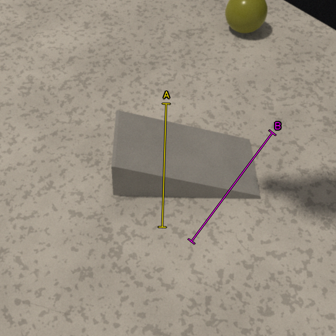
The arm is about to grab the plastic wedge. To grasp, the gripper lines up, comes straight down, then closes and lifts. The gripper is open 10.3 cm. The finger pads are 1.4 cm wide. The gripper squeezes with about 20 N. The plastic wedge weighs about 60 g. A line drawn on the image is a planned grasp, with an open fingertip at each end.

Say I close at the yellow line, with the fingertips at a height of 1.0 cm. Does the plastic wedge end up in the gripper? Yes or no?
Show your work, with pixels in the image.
Open fingertips: (162, 227) and (166, 103)
Way in: clear.
The fingers overlap it by 1.2 cm from their tips.
Width at the pads: 4.7 cm
Once gripped, the pads press on it head-on.
Weight: about 60 g
Center of mass: (166, 157), 0.1 cm horizontally from the middle of where it's gripped
The pads can hold that.
Answer: Yes
